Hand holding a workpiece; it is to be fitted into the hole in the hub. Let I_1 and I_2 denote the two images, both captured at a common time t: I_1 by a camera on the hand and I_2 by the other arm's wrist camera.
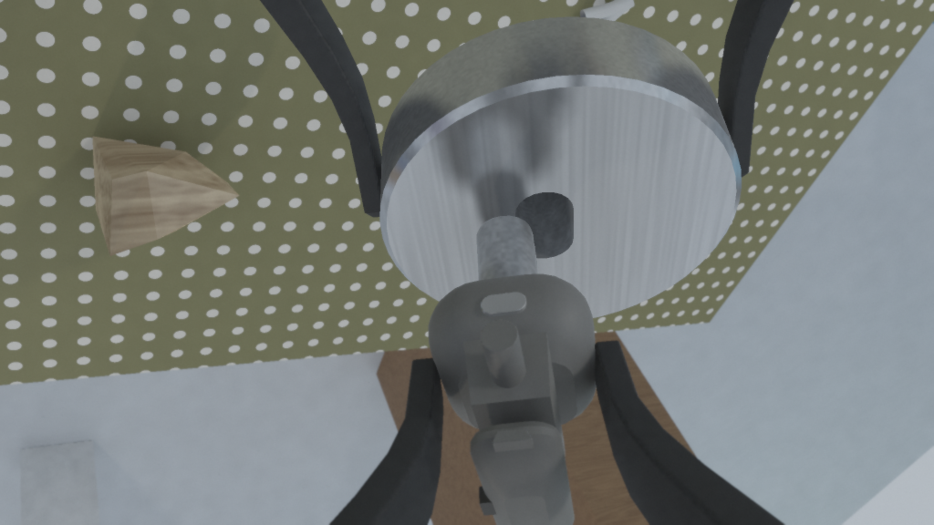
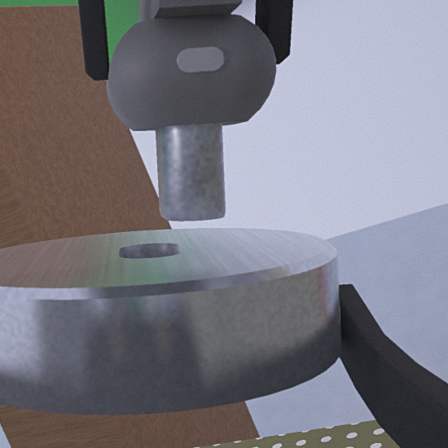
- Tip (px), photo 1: (507, 247)
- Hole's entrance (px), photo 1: (544, 226)
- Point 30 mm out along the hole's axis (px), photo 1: (564, 357)
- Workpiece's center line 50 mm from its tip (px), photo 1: (527, 504)
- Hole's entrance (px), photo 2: (149, 250)
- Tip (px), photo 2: (191, 216)
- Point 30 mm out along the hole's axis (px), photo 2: (137, 82)
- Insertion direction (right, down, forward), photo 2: [0.08, 0.99, 0.11]
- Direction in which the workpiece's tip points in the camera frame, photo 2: [0.06, 0.99, 0.11]
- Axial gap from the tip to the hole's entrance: 5.8 mm
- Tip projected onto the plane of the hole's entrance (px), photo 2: (193, 248)
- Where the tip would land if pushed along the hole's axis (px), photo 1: (504, 224)

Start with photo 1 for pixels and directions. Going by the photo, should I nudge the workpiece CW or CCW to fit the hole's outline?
Nudge it 4° CW.

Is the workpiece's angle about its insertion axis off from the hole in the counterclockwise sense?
Yes.

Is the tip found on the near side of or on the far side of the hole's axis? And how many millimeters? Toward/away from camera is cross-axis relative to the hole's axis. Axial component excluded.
Near side, 2.2 mm

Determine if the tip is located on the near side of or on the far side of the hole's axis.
Near side

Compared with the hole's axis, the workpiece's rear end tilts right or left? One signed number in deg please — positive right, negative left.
-1

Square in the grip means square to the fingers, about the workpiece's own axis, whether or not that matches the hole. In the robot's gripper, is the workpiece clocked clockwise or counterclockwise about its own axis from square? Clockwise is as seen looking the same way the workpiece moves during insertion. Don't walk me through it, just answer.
Counterclockwise

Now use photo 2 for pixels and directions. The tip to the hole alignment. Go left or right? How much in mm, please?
Left, 7.8 mm
